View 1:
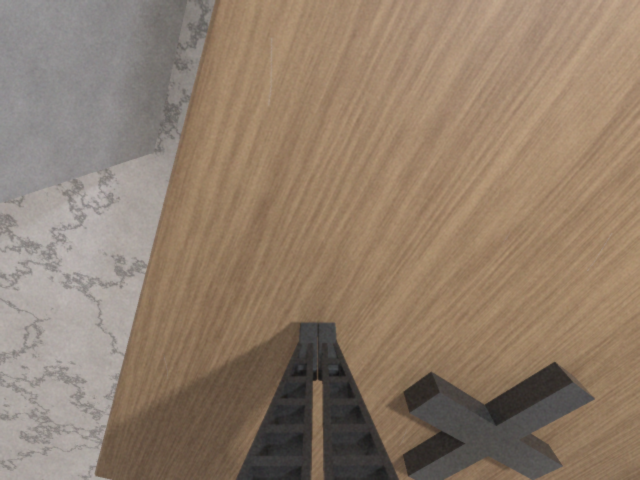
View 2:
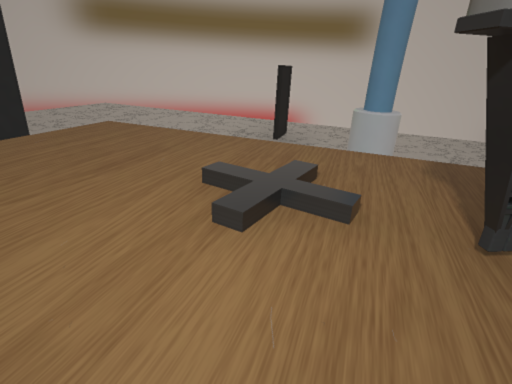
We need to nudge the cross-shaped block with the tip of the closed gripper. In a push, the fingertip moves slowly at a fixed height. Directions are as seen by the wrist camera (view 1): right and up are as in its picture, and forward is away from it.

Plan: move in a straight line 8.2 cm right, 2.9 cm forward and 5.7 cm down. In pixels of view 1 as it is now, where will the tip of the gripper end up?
[458, 409]

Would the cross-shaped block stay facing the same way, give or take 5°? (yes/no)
yes
